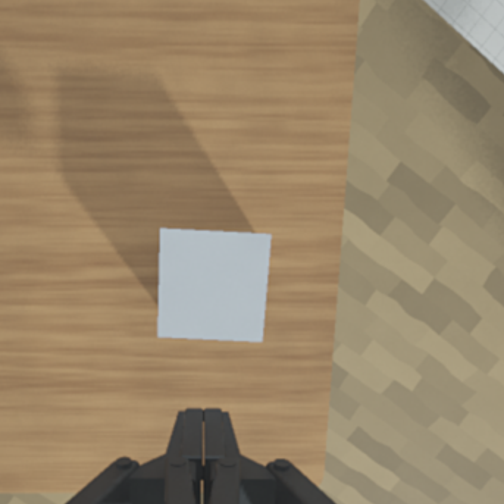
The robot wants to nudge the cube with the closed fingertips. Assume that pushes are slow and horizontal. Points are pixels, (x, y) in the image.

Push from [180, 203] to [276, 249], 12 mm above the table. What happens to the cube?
It slides, and turns clockwise by about 15° (seen from above).
